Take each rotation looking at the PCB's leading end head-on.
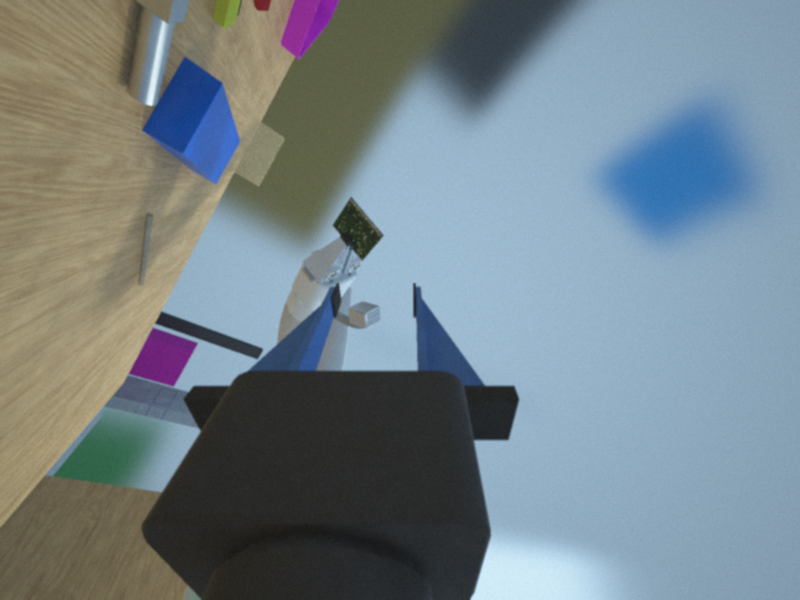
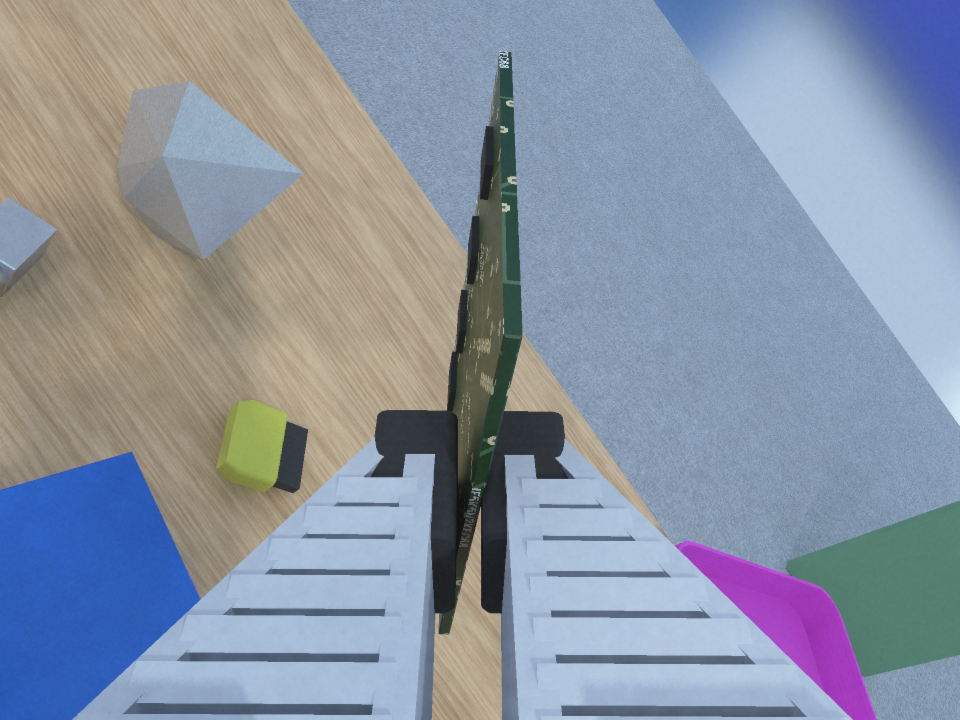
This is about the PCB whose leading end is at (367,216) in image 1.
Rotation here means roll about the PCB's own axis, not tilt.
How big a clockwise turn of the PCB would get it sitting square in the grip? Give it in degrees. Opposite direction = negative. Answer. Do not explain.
7

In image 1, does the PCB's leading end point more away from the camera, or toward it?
Toward

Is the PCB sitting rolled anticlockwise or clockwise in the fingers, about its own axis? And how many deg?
Anticlockwise, 7 deg
